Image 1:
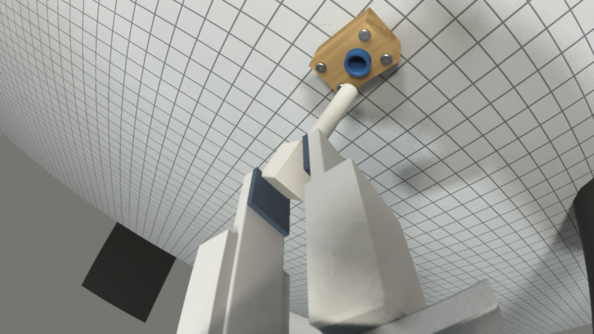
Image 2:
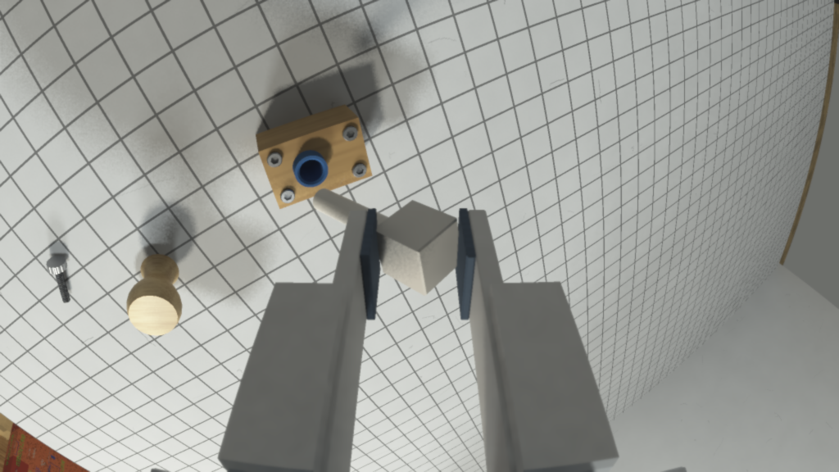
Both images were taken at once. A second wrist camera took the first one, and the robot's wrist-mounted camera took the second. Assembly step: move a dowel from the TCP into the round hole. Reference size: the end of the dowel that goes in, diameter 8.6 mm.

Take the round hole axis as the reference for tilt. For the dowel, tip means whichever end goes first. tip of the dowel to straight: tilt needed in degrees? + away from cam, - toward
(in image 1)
+19°
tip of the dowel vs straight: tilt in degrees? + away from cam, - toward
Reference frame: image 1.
-19°
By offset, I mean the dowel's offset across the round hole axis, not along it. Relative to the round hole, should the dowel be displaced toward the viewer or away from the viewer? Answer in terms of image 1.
Away from the viewer
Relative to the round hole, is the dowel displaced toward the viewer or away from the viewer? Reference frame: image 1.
Toward the viewer
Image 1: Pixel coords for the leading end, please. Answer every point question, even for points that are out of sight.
(351, 88)
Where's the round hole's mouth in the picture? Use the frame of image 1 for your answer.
(356, 65)
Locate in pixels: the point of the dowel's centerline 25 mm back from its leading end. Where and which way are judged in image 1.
(324, 127)
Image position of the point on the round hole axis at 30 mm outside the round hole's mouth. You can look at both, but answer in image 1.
(348, 96)
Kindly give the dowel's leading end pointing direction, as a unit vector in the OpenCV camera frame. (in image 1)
[0.55, -0.79, 0.28]
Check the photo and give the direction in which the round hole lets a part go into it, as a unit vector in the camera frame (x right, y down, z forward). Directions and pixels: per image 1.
[0.29, -0.74, 0.61]
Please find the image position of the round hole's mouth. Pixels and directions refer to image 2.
(311, 171)
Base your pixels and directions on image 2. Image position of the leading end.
(320, 198)
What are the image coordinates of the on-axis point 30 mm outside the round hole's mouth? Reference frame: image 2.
(326, 202)
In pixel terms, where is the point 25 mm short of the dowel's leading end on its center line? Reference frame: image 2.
(364, 220)
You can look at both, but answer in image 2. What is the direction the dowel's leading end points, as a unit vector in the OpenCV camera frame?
[-0.74, -0.34, 0.59]
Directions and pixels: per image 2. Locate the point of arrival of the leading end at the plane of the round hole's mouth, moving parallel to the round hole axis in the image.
(309, 173)
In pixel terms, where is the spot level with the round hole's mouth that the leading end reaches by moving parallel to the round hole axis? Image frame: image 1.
(357, 63)
